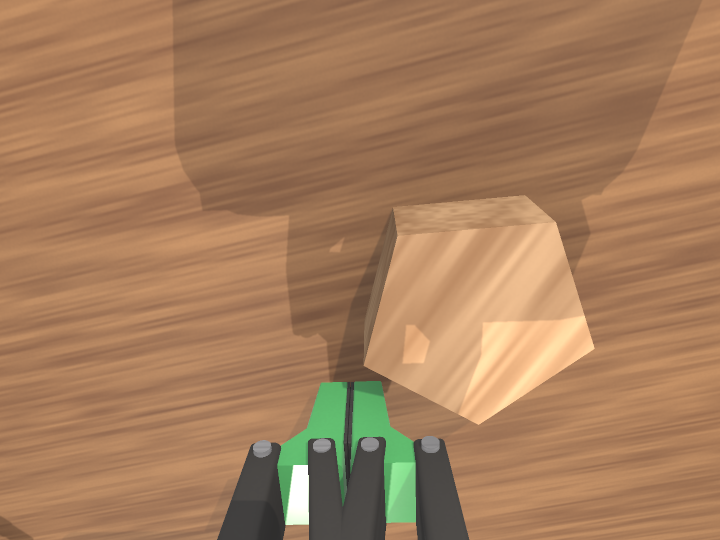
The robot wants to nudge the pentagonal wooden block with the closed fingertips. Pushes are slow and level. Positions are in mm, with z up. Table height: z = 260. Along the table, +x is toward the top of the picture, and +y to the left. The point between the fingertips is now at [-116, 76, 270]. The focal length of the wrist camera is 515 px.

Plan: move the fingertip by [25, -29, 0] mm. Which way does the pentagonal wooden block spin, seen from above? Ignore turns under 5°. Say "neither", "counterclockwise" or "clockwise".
counterclockwise

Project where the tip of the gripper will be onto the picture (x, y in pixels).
[450, 339]

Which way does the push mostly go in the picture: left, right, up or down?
right

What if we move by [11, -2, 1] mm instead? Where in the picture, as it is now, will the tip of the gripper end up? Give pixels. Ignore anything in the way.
[359, 380]
